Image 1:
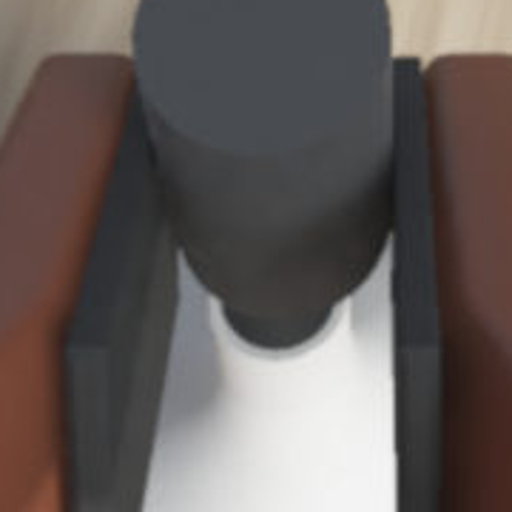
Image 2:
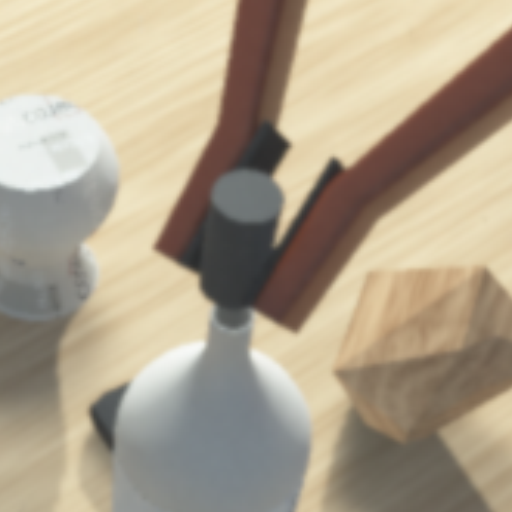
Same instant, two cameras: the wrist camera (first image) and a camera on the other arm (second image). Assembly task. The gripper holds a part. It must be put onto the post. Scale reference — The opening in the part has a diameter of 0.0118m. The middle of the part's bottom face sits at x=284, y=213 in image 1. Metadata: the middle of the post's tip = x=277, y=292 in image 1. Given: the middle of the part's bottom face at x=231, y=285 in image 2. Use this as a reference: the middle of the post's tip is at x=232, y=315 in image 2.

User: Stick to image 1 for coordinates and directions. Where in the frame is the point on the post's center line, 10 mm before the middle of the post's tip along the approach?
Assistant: x=271, y=235
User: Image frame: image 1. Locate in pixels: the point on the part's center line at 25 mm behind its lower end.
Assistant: x=263, y=45
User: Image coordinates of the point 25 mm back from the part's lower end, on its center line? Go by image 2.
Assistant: x=247, y=202
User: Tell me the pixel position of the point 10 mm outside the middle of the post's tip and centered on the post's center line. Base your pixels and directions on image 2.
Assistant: x=237, y=286
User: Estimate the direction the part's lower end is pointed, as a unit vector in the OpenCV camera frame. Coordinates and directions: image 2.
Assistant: [-0.04, 0.56, 0.83]
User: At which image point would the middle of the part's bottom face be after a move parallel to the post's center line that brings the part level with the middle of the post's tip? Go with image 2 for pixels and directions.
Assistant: x=226, y=316
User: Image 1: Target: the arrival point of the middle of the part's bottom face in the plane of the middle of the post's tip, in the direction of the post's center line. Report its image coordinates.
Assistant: x=289, y=276
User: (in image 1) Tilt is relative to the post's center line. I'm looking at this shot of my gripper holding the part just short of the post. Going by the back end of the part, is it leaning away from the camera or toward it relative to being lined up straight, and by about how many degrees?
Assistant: Toward the camera, 2°
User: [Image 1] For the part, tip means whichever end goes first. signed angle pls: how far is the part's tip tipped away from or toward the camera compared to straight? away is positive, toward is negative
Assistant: +2°
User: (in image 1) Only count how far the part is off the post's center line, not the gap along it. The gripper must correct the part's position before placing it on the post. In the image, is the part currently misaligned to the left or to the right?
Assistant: To the right
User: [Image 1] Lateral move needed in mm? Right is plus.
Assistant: -0.9 mm
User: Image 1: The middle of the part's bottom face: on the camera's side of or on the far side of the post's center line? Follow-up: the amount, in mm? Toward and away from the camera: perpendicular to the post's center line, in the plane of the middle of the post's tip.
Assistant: Far side, 1.1 mm
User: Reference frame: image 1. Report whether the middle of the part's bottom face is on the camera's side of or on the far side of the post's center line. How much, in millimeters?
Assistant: Far side, 1.1 mm
